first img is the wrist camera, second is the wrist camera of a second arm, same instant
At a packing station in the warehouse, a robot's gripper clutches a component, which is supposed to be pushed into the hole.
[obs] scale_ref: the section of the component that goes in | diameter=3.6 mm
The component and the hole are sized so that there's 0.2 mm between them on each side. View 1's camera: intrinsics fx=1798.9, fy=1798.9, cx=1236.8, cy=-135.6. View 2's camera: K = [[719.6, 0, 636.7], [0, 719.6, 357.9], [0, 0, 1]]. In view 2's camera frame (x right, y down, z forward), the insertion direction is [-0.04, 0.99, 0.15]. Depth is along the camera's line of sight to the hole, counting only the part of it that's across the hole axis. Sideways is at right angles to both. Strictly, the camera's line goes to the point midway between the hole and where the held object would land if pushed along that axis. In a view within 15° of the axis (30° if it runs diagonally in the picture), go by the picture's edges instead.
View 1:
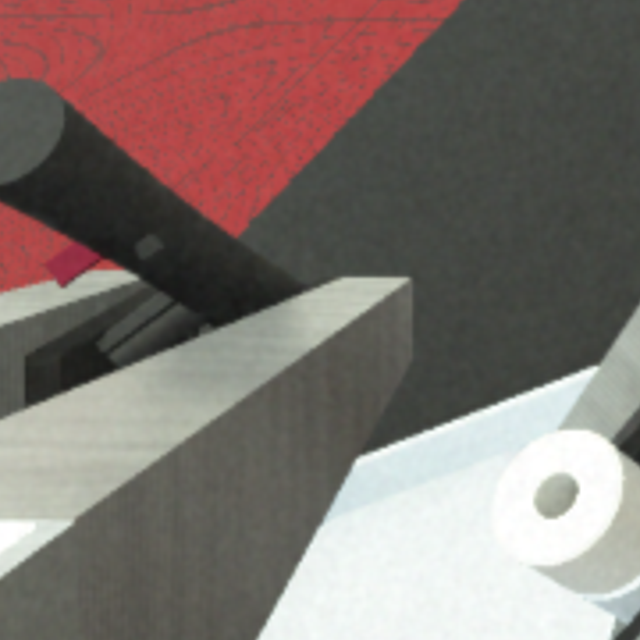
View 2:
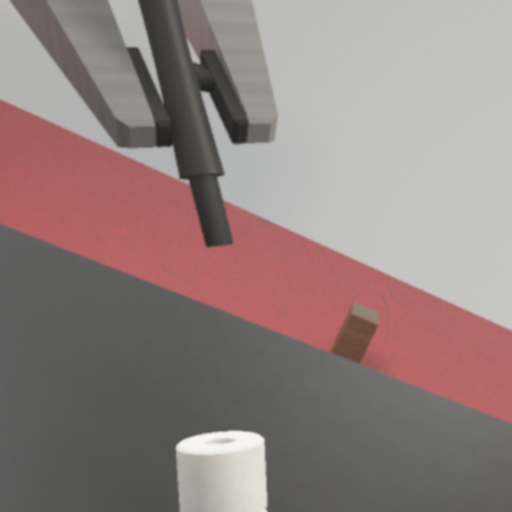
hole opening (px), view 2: (220, 440)
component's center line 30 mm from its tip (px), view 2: (163, 22)
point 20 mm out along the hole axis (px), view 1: (442, 418)
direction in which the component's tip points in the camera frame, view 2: [0.14, 0.97, 0.20]
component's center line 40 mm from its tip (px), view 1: (79, 183)
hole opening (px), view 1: (555, 494)
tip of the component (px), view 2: (220, 245)
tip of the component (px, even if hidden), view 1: (368, 379)
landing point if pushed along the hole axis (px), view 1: (541, 494)

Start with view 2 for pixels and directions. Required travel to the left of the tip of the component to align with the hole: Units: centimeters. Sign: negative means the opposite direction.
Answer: +0.12
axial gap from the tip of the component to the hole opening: 2.85 cm
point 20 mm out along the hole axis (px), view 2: (213, 305)
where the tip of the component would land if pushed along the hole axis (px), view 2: (230, 439)

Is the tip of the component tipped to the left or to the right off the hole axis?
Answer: right

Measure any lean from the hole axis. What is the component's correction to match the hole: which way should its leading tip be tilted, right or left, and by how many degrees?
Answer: Left, 10 degrees
